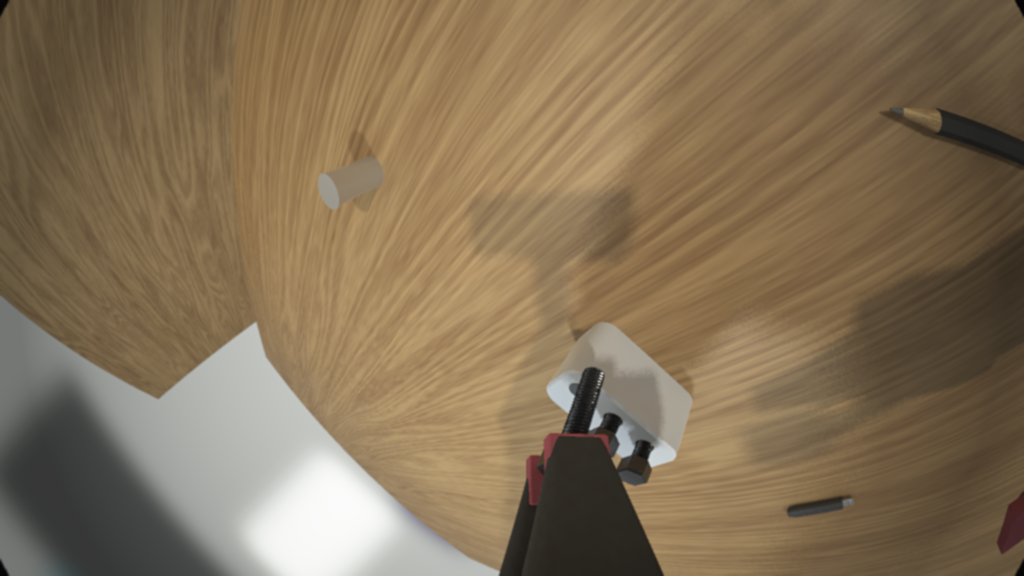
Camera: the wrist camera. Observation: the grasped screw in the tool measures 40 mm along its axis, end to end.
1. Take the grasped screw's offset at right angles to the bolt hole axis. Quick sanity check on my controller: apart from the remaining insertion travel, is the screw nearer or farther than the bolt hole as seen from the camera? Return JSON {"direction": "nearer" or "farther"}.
{"direction": "nearer"}

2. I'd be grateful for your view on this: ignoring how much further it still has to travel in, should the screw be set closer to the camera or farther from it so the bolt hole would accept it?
farther

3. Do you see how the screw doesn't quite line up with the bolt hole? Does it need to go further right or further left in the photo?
It needs to go further left.

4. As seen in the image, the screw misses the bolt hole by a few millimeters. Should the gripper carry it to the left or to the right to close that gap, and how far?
To the left, 2 mm

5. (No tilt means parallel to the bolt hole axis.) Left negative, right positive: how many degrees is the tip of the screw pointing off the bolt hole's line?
-10°

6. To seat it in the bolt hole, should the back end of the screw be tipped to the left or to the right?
left
